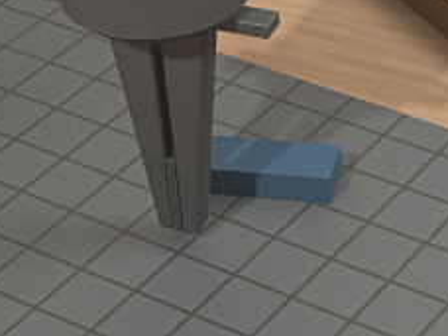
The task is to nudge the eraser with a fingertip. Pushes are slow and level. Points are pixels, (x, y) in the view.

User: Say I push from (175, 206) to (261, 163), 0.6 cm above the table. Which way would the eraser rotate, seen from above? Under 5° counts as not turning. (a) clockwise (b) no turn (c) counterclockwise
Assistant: a
